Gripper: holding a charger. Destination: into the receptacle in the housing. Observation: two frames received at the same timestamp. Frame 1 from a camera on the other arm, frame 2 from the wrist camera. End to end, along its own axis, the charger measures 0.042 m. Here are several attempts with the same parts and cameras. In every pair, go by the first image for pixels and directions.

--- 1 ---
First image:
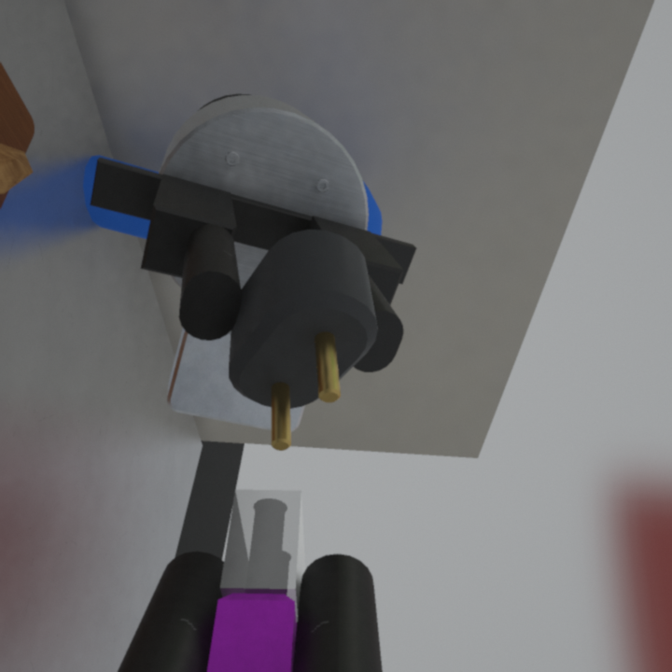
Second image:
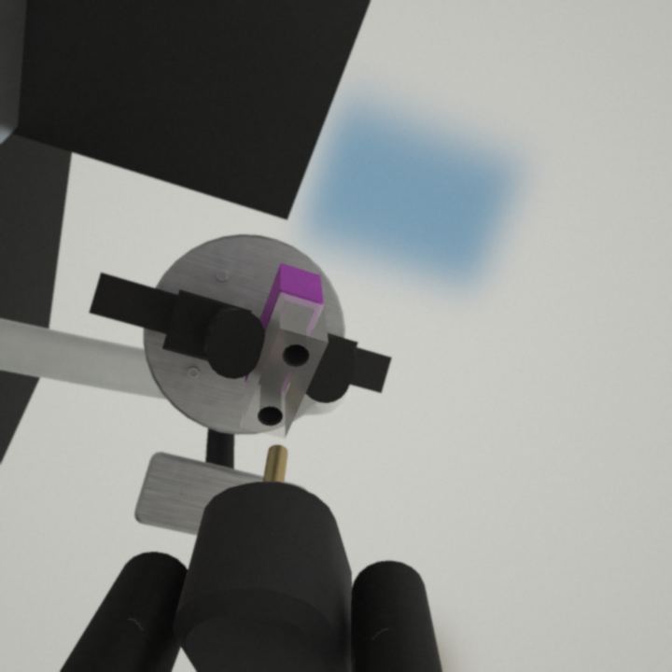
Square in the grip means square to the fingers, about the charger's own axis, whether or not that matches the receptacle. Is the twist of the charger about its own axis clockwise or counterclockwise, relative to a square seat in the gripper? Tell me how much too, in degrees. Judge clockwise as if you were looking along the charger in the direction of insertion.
counterclockwise, 13°
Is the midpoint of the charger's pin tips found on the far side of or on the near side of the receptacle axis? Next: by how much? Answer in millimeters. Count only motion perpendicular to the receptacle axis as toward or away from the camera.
near side, 12 mm
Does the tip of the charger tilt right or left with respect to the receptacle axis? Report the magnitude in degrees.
right, 5°
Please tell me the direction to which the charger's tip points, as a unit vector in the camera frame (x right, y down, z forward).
[0.07, 0.72, -0.69]

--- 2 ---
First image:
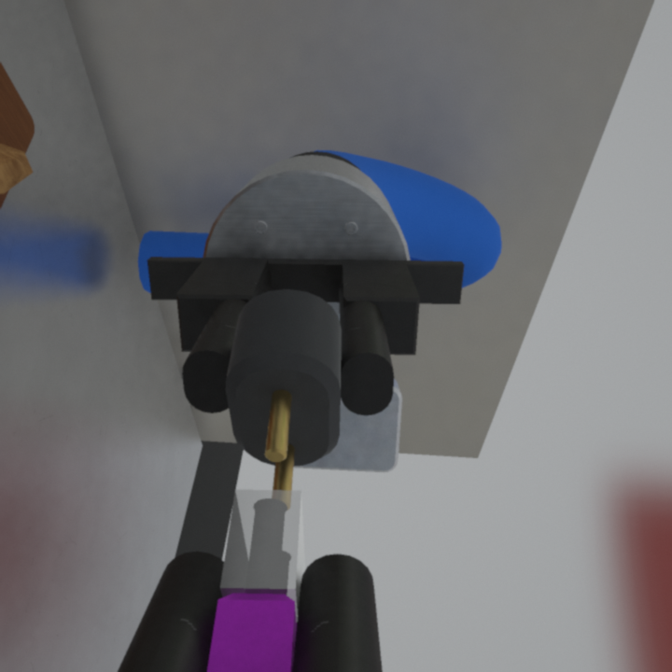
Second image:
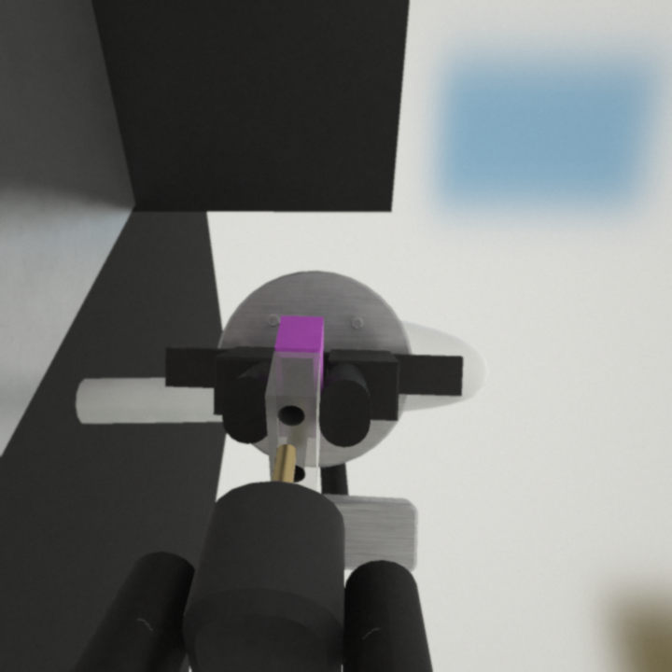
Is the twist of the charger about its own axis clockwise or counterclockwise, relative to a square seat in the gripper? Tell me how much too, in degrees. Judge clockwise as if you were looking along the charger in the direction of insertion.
0°
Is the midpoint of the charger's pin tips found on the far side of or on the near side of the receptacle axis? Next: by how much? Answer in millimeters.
0 mm
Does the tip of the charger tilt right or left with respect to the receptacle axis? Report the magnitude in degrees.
0°
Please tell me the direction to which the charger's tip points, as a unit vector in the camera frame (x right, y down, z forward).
[-0.01, 0.68, -0.73]

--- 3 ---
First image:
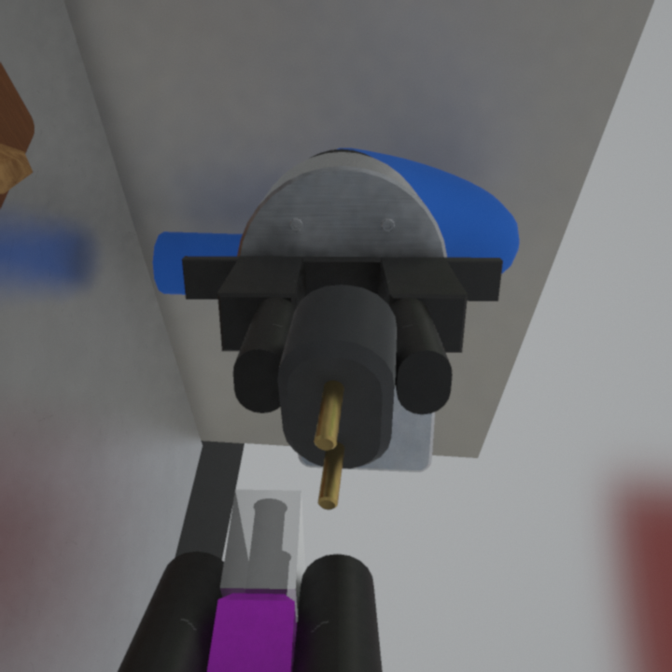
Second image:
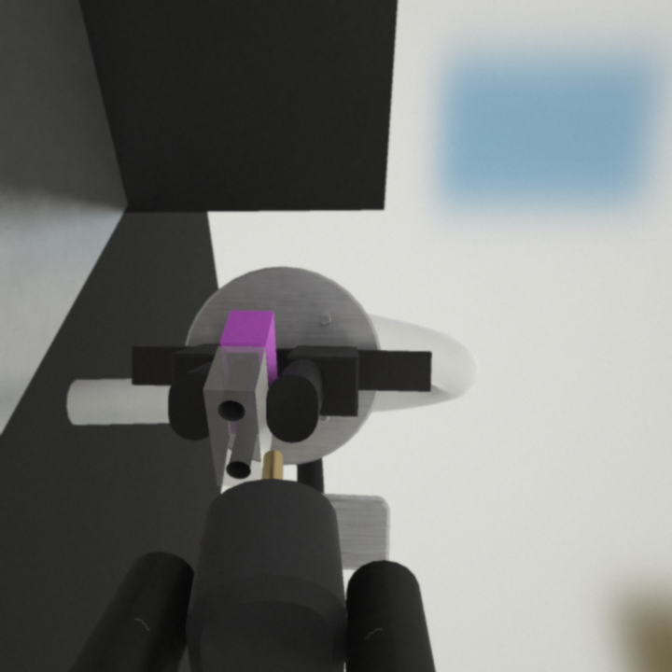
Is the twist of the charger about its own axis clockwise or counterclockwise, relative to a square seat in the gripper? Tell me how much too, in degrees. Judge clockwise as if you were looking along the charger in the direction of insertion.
clockwise, 1°
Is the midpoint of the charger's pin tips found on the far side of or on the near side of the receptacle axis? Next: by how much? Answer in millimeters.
near side, 5 mm
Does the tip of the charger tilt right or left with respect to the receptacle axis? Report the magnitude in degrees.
left, 6°
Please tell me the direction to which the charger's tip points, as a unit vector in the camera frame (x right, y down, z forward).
[-0.11, 0.61, -0.79]

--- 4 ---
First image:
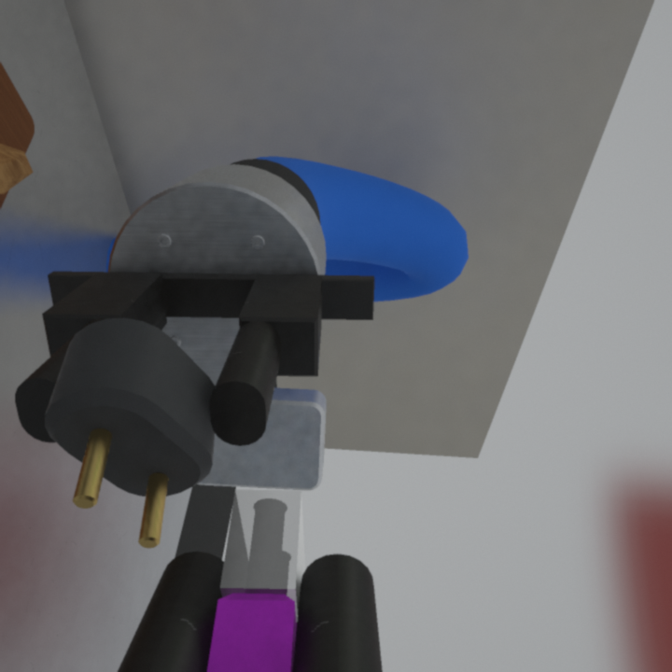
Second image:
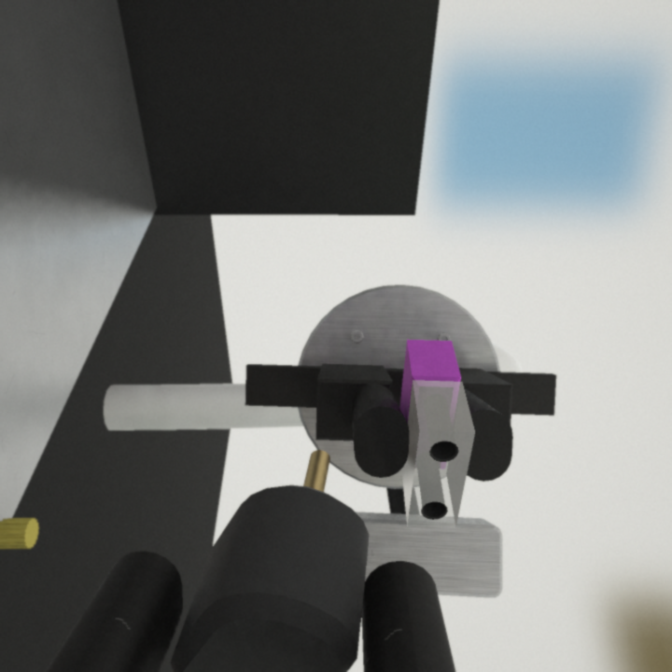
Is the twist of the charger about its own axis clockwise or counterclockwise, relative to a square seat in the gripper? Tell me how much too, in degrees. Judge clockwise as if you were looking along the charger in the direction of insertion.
clockwise, 26°
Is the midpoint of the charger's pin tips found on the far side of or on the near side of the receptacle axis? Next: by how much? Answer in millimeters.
far side, 8 mm
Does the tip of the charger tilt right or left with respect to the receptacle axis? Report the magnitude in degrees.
right, 6°
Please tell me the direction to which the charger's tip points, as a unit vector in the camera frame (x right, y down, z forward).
[0.09, 0.68, -0.73]

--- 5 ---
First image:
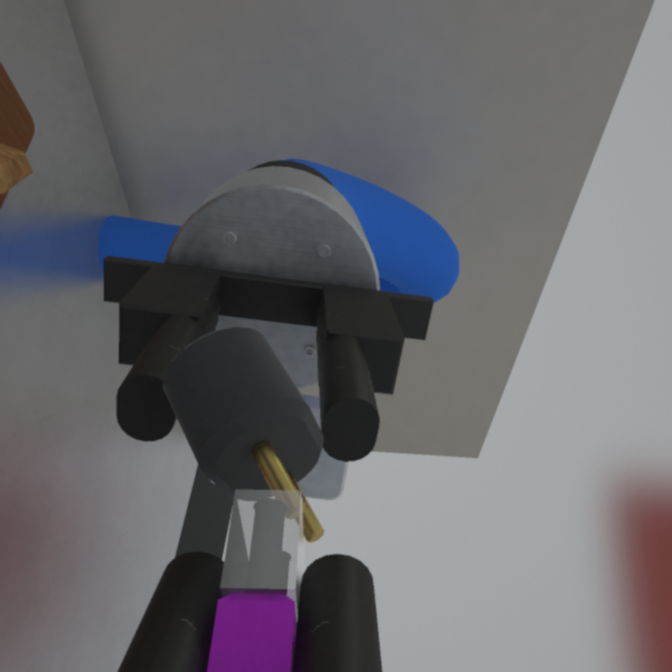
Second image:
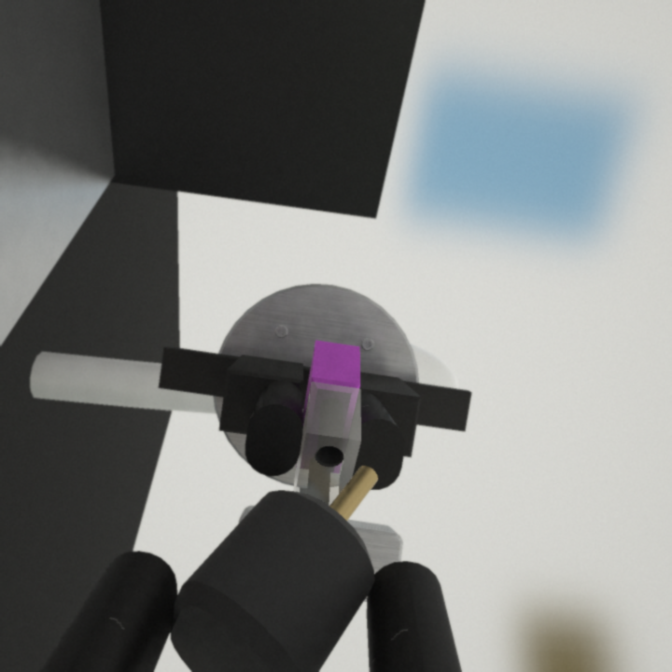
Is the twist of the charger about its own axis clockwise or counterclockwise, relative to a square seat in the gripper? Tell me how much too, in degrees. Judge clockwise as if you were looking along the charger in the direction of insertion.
clockwise, 21°
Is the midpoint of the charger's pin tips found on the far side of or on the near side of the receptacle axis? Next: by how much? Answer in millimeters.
far side, 3 mm
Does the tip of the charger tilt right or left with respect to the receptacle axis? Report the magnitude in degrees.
right, 31°
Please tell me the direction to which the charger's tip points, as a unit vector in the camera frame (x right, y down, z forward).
[0.49, 0.68, -0.54]

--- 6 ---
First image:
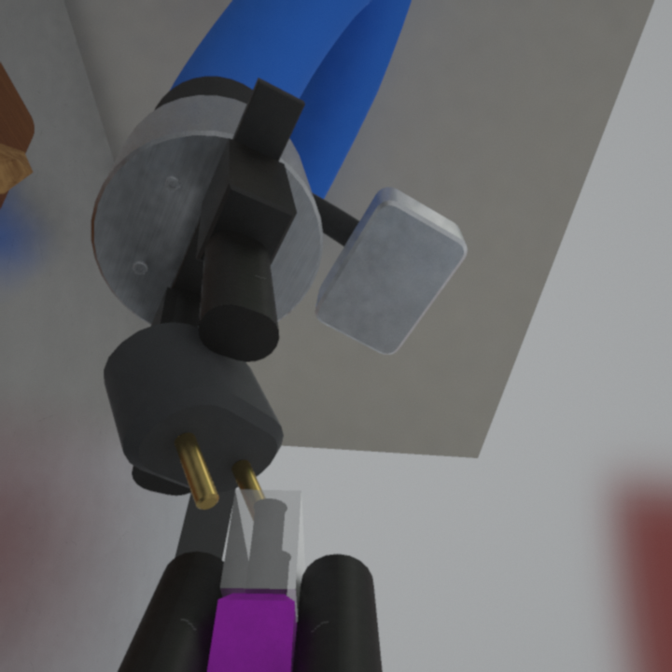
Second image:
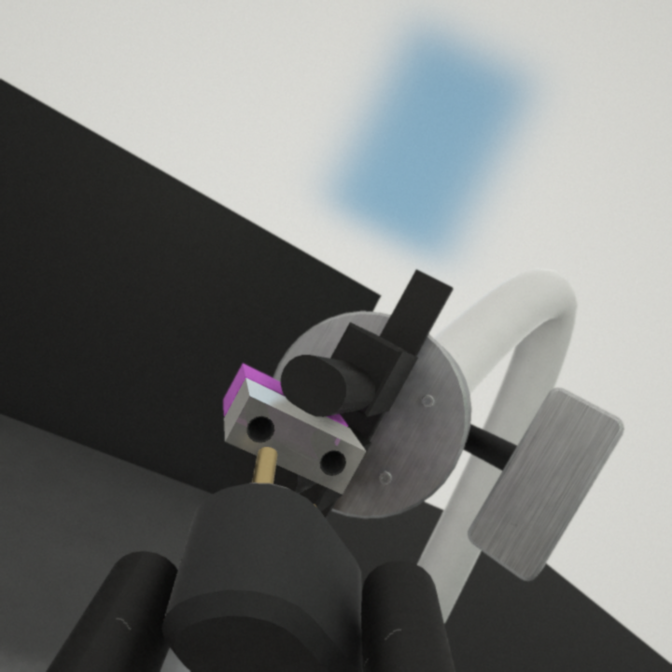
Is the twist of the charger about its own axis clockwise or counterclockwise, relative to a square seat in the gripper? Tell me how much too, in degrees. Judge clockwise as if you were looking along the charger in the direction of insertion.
counterclockwise, 27°
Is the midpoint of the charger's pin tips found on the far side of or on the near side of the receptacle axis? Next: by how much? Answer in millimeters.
0 mm
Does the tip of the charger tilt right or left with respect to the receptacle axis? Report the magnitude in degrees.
right, 27°
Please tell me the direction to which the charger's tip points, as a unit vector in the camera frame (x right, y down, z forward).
[0.44, 0.62, -0.65]
